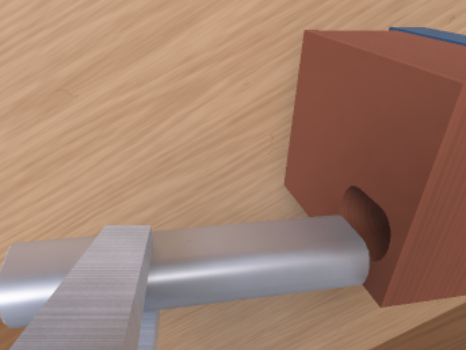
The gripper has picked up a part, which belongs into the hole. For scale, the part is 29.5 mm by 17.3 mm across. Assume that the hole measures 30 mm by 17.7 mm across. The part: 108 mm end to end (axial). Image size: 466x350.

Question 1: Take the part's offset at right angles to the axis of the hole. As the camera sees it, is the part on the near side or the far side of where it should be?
the far side
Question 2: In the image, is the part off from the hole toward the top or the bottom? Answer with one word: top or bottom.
bottom
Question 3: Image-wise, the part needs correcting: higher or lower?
Higher
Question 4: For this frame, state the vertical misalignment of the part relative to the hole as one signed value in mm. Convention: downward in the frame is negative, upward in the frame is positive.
-8.1 mm
